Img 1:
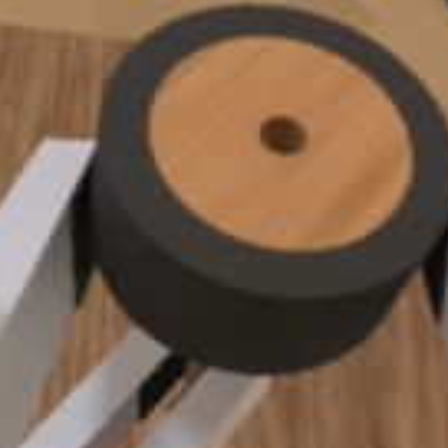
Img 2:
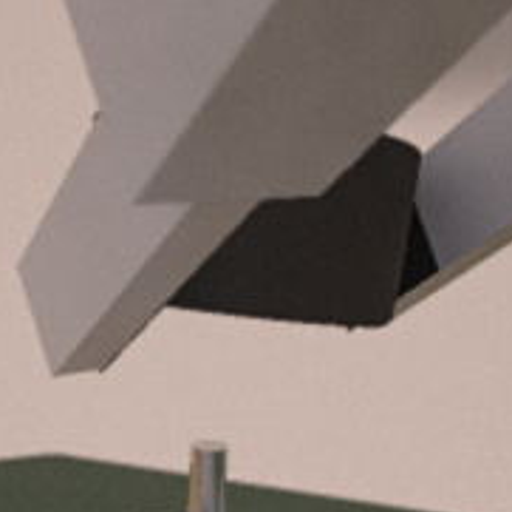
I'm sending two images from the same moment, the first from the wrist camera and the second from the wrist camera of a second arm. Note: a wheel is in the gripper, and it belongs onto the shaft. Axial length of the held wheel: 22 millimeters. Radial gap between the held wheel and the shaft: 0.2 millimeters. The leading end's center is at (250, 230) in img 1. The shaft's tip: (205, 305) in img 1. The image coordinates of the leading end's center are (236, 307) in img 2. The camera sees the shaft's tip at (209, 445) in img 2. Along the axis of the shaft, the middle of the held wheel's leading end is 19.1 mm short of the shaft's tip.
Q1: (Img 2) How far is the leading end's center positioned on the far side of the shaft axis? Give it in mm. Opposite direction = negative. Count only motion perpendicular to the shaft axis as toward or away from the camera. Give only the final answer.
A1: +5.2

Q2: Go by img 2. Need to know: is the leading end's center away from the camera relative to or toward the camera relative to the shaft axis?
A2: Away

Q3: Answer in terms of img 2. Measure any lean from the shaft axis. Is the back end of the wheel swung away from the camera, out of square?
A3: Yes

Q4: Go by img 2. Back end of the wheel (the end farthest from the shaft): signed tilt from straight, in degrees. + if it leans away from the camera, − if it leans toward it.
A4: 4°

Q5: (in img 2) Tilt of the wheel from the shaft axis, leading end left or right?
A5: Left

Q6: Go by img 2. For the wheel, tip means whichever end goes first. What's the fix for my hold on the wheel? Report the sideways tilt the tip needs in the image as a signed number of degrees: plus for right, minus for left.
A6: 4°
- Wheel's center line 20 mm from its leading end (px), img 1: (280, 145)
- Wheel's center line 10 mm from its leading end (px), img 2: (245, 233)
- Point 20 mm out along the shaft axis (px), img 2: (215, 304)
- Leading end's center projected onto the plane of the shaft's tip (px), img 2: (229, 436)
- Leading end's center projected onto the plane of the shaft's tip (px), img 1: (241, 293)

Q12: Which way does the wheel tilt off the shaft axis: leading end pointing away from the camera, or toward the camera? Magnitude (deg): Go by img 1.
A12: Toward, 1°

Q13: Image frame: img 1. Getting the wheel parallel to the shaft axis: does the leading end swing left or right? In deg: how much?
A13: Right, 6°

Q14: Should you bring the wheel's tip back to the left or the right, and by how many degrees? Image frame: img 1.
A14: The right, 6°

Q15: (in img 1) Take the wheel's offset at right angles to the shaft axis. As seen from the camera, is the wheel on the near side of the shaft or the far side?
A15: far

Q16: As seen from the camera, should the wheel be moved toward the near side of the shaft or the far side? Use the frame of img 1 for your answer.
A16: near
